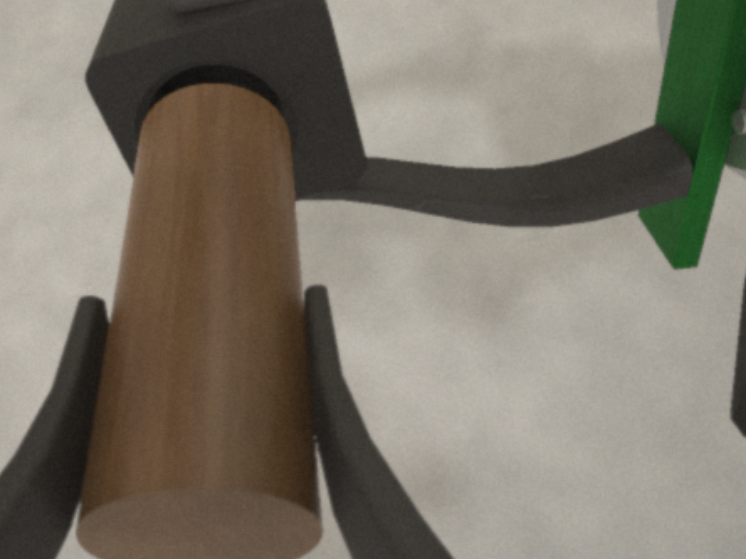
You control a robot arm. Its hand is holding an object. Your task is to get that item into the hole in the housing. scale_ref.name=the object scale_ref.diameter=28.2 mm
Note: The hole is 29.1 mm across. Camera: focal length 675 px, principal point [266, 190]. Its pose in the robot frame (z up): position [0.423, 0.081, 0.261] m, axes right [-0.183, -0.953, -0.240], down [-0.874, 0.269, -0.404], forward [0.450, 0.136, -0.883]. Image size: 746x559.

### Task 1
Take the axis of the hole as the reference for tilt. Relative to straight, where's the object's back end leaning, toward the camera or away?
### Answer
It's leaning away from the camera.
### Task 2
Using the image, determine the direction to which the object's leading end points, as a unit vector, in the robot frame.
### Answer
[0.94, -0.06, -0.34]
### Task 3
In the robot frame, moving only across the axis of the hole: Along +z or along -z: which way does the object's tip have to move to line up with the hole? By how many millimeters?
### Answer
2.8 mm -z
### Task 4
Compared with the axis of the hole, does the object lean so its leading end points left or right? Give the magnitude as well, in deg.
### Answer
0°
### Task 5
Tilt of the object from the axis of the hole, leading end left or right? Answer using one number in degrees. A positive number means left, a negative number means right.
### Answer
0
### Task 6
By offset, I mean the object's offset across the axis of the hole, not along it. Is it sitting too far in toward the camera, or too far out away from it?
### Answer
Too far in toward the camera
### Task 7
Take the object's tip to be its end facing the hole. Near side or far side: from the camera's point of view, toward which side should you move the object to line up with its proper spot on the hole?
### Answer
Far side
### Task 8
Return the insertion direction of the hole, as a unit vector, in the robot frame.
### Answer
[0.89, -0.02, -0.46]
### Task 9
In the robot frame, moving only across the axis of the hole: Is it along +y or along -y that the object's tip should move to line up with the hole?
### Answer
+y
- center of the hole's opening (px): [216, 133]
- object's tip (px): [215, 145]
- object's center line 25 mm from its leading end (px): [211, 244]
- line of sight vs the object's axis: 40°
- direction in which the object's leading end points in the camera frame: [-0.03, -0.70, 0.72]
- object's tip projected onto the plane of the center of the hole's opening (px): [216, 119]
